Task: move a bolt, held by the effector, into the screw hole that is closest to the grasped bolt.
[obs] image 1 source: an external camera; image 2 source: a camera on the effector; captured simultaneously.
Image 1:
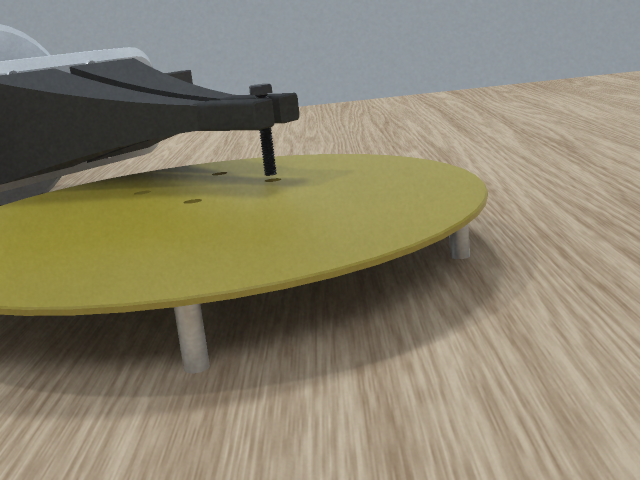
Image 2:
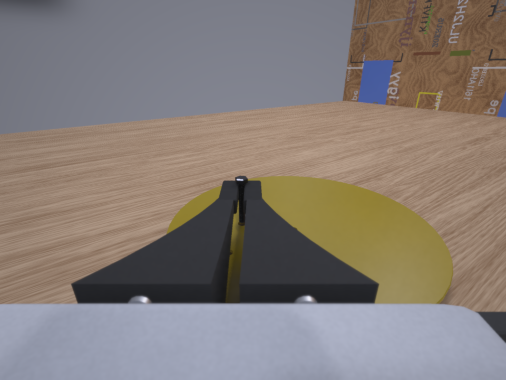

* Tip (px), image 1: (270, 174)
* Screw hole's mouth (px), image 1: (272, 180)
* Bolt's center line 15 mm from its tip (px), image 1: (264, 125)
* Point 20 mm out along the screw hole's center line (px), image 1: (264, 114)
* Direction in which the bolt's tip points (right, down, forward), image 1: [0.10, 0.96, 0.26]
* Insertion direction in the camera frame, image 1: [0.10, 0.96, 0.26]
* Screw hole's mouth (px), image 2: (242, 223)
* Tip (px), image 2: (242, 221)
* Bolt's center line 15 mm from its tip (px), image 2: (241, 197)
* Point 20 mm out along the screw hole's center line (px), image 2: (241, 191)
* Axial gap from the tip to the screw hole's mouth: 1.7 mm
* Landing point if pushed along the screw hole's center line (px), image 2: (242, 224)
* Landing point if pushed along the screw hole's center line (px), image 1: (271, 180)
